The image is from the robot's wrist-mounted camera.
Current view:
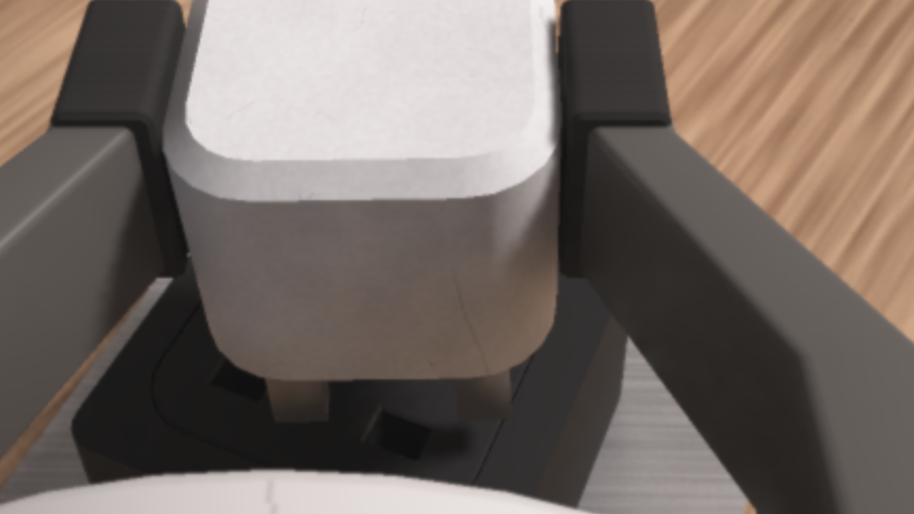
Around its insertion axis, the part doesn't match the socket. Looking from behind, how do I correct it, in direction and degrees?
Clockwise by 22°
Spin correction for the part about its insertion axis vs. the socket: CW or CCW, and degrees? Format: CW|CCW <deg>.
CW 22
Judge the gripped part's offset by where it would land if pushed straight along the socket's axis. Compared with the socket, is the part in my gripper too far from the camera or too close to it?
It's too close to the camera.
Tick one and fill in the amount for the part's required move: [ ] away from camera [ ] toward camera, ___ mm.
Away from camera, 4 mm
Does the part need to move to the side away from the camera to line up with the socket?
Yes
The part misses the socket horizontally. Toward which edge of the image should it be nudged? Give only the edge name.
left
